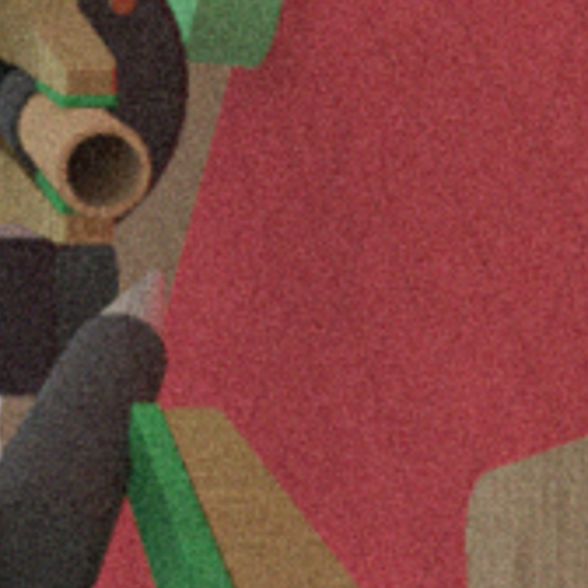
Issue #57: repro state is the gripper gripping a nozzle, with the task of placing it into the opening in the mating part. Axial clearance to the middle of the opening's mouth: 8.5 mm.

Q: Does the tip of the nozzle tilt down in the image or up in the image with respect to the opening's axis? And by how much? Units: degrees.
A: down, 2 deg
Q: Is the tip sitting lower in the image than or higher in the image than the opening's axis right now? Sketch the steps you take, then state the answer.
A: Tip at (156,276), opening at (103,170)
Gap along the axis ≈ 8.5 mm
Pushed straight in, it lands at (144,262)
Its miss has a component of 91.9 px down in the image
Scale that way ≈ 7.64 px/mm
Offset = 91.9 / 7.64 = 12.0 mm
So: lower
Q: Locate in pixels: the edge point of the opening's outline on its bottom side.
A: (102,208)
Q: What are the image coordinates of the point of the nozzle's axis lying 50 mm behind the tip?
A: (113,370)
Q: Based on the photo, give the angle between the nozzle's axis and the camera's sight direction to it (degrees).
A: 11 deg
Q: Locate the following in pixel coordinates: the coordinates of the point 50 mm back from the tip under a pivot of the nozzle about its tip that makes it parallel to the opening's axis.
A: (252,388)
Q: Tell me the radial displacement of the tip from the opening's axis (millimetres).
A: 13.3 mm
